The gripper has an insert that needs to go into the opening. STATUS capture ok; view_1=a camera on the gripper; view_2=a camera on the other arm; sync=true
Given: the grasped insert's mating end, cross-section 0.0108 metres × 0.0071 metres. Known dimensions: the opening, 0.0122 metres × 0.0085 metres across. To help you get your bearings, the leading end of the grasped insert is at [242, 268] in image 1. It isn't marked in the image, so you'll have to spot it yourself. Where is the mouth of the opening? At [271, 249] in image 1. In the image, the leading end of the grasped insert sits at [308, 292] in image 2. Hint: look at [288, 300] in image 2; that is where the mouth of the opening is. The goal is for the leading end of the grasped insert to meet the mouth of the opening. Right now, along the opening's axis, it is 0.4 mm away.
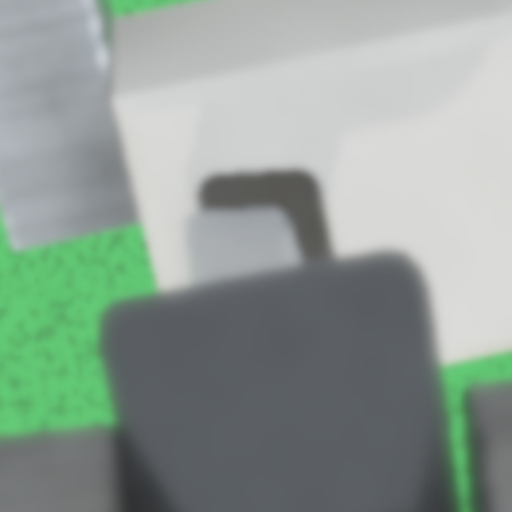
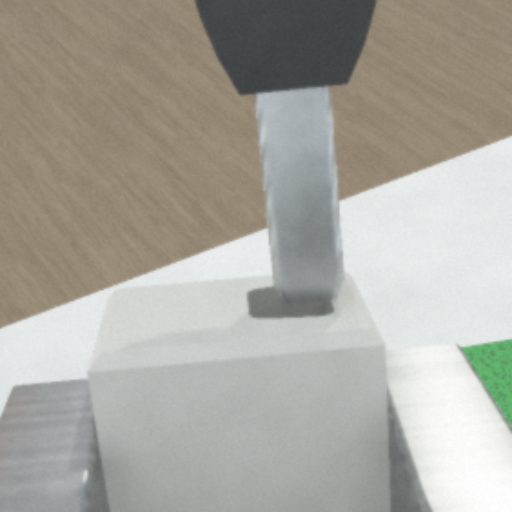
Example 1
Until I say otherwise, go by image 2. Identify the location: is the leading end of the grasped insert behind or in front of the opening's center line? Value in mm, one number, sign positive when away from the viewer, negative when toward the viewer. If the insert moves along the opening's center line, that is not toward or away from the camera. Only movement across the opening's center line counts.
1

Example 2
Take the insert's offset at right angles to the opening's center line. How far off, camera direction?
1 mm too far from the camera.

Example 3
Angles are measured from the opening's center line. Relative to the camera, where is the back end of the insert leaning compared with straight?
Away from the camera

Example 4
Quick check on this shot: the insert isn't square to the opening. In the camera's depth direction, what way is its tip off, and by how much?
Toward the camera, 4°

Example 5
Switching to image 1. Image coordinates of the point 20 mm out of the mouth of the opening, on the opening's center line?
[293, 351]

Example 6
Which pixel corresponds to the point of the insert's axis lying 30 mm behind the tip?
[289, 466]

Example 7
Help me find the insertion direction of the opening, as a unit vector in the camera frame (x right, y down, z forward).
[-0.09, -0.43, 0.90]

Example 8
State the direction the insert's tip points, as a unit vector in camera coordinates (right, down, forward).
[-0.13, -0.48, 0.87]

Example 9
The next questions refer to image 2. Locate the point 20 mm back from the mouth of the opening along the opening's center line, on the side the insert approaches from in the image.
[274, 100]

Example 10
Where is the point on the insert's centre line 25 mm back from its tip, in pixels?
[285, 37]

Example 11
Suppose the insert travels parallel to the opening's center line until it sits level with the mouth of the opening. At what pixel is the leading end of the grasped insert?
[308, 296]

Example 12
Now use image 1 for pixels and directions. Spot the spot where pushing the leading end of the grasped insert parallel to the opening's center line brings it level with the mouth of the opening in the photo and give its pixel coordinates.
[242, 266]

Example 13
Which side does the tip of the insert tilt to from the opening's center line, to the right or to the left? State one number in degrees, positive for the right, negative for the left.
-1
